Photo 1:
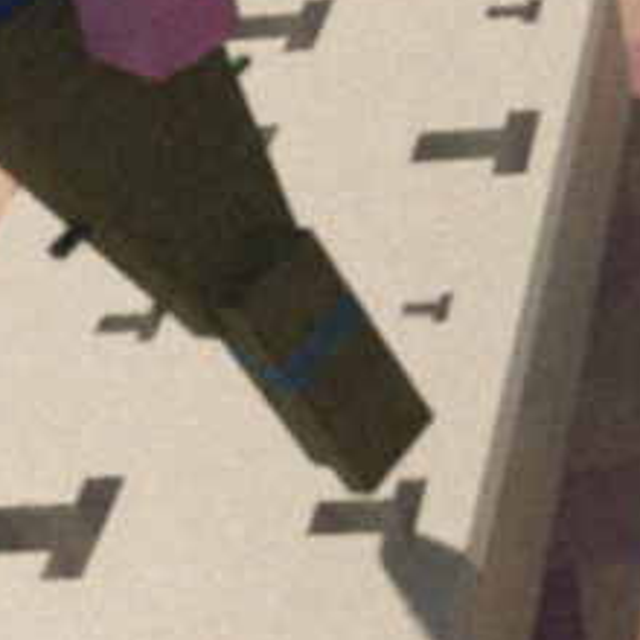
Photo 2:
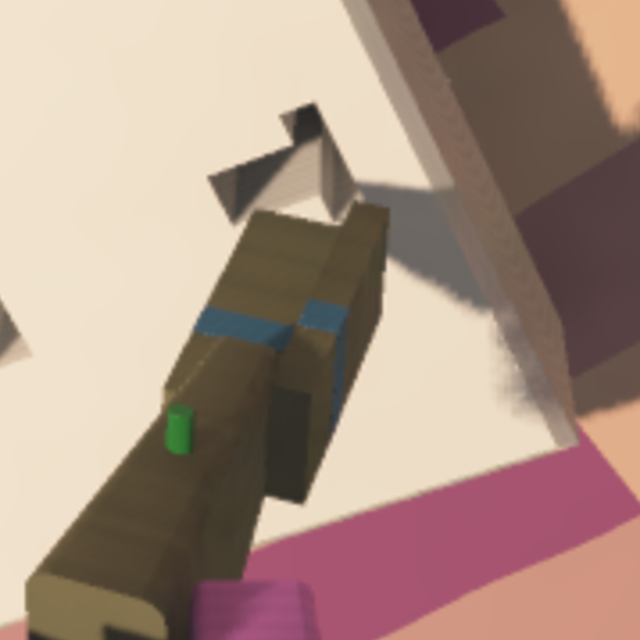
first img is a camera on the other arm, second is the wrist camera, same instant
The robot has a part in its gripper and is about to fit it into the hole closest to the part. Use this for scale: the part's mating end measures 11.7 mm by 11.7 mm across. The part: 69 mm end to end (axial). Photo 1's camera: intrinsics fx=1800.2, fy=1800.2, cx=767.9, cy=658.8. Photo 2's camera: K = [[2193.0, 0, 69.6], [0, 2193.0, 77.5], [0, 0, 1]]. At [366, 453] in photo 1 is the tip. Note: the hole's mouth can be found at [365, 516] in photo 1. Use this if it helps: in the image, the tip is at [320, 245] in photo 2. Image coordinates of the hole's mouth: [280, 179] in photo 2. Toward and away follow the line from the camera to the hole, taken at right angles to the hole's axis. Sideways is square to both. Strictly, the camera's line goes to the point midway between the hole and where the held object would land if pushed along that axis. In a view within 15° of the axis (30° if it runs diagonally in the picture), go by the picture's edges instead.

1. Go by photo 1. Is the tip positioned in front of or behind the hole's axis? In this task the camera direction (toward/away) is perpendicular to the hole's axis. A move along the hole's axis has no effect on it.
In front
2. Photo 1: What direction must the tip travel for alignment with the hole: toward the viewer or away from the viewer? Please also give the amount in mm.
3 mm away
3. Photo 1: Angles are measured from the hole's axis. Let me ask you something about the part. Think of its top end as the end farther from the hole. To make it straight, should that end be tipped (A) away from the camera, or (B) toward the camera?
B
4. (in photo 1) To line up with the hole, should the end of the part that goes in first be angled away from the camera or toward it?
away
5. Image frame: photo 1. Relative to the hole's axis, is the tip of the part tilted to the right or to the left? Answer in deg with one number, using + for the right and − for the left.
15
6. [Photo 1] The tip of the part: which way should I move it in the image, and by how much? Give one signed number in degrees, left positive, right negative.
15°
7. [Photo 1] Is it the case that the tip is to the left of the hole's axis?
No
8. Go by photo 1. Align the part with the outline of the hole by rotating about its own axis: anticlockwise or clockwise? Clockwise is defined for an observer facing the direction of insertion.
Anticlockwise
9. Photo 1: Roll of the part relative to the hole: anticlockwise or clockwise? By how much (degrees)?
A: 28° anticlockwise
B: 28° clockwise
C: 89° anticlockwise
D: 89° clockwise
B
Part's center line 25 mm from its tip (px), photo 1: [229, 260]
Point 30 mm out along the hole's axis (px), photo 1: [287, 284]
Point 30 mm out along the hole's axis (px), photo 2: [267, 370]
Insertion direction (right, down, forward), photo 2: [0.12, -0.45, 0.88]
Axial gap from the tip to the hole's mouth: 10 mm
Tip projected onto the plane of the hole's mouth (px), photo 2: [322, 185]
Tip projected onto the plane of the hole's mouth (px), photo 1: [390, 527]
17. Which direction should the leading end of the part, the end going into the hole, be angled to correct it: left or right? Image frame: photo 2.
left
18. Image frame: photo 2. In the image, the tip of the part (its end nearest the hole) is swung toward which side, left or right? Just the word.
right
